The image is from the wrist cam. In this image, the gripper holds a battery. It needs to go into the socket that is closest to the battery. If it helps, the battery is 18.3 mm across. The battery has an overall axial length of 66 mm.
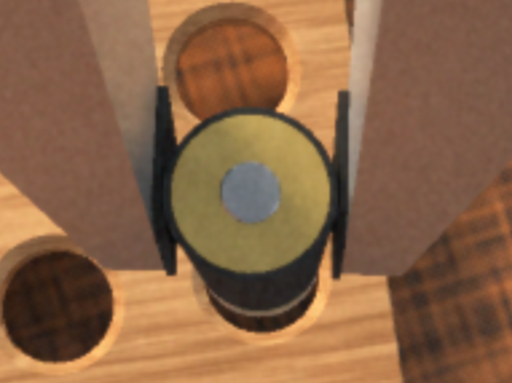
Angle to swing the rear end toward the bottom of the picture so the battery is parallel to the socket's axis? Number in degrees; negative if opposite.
-2
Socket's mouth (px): (261, 274)
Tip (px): (259, 255)
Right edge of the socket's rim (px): (319, 274)
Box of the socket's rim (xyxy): [203, 216, 319, 332]
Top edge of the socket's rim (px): (261, 216)
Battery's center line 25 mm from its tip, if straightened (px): (257, 229)
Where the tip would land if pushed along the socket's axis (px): (261, 274)
